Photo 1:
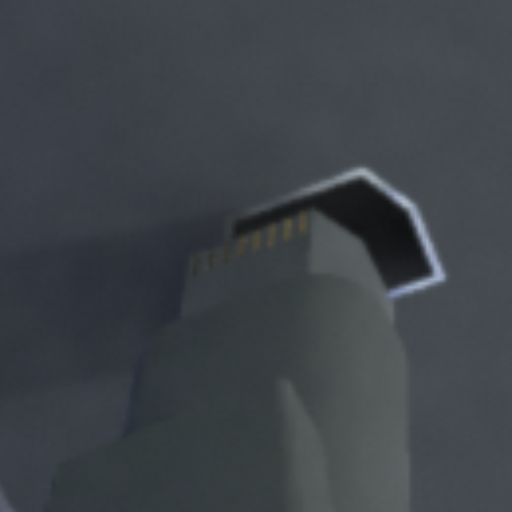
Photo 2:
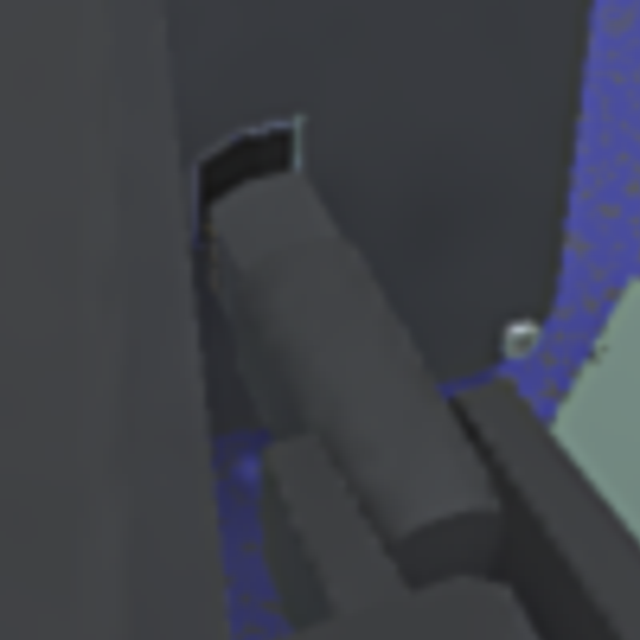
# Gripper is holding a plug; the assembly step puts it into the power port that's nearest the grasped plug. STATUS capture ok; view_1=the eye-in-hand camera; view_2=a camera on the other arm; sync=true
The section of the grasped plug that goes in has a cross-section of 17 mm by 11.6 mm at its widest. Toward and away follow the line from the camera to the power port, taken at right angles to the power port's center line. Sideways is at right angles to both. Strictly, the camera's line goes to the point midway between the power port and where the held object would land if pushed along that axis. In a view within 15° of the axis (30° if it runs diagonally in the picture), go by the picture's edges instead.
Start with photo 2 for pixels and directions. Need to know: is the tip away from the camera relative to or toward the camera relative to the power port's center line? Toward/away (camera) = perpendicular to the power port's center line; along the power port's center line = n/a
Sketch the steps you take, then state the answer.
Photo 2: tip at [254, 232], power port at [246, 193]
Photo 1: tip at [279, 283], power port at [321, 253]
Let g be the gap along the axis, d the offset away from photo 2's camera, and s the offset to the right in photo 2
s ≈ -1.5 mm
In photo 2 it looks 4.4 mm out along the axis: 0.68 g + 0.73 d = 4.4
In photo 1 it looks -3.9 mm across the axis (right is positive): -0.74 d + 0.67 s = -3.9
Solving: g = 2.3 mm, d = 3.9 mm
=> Away
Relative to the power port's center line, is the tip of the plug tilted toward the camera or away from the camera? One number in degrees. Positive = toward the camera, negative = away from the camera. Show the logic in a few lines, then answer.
Tip at [254, 232]
50 mm back along its center line: [424, 544]
If it were straight, that would be at [422, 523]
The difference has a component of 20.2 px away from the camera
At about 6.1 px/mm, that's 20.2 / 6.1 = 3.3 mm
Its back end leans asin(3.3 / 50) = 4° that way, so its tip points toward the camera
=> +4
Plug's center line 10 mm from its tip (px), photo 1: [273, 344]
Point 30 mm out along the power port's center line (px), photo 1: [333, 441]
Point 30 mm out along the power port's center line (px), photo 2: [342, 356]
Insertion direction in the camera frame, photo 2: [-0.33, -0.59, 0.74]
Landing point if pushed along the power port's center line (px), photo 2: [247, 220]
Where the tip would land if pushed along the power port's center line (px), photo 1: [278, 271]
